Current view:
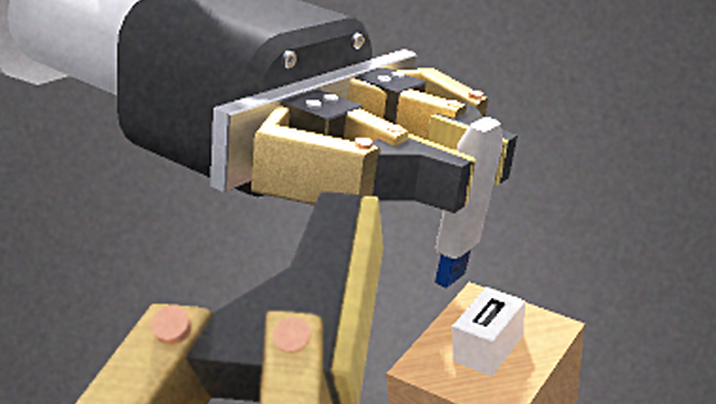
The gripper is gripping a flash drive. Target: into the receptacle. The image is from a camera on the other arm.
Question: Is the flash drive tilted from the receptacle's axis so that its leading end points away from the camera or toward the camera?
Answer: toward
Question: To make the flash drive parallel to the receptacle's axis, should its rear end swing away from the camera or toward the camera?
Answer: toward
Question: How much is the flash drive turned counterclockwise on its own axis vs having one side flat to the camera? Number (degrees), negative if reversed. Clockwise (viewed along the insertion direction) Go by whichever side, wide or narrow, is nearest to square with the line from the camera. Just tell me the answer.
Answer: -23
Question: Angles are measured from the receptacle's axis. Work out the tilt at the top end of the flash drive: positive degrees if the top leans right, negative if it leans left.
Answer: +12°
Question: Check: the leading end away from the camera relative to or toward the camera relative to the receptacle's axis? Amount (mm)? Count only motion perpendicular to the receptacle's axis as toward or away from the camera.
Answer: 7.7 mm away
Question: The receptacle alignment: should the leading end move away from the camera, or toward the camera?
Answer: toward
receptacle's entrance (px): [489, 312]
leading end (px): [450, 278]
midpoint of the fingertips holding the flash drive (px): [487, 172]
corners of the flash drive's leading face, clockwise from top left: [434, 282], [453, 268], [465, 274], [446, 289]
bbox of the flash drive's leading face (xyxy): [434, 268, 465, 289]
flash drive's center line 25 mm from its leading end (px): [466, 208]
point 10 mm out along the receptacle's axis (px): [489, 287]
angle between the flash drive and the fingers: 93 deg
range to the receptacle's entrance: 27.2 cm
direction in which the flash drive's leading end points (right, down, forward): [-0.20, 0.87, 0.45]
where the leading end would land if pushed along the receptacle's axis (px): [450, 296]
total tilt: 14 deg
